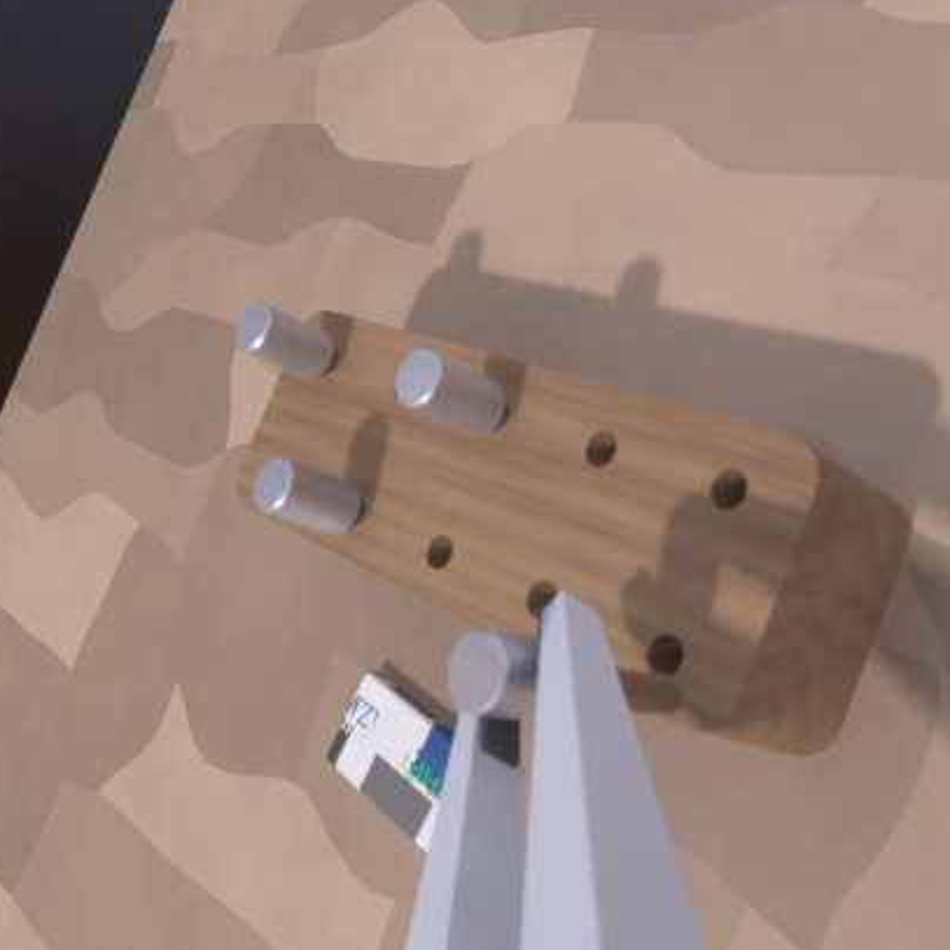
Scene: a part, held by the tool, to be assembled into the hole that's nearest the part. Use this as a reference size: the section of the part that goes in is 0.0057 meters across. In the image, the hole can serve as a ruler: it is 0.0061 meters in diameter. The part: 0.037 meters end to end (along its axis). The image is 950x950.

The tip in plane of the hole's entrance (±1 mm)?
yes
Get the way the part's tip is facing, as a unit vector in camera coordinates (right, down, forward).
[0.68, 0.24, 0.69]
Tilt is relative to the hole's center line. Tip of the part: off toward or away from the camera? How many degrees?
Toward, 3°
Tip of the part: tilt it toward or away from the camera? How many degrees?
Away, 3°
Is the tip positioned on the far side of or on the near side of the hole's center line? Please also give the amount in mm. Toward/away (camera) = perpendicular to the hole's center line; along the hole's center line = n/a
2.2 mm to the near side
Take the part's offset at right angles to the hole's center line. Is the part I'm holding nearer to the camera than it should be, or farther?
It's nearer than it should be.
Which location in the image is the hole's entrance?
(665, 655)
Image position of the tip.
(665, 695)
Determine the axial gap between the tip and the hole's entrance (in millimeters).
0.4
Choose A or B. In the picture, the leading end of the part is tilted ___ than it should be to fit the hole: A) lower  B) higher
B
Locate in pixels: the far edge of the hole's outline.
(647, 650)
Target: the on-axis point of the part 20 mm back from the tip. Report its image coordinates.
(569, 683)
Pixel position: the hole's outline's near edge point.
(682, 660)
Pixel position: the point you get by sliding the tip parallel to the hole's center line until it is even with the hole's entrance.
(667, 696)
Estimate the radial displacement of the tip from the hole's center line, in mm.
5.7
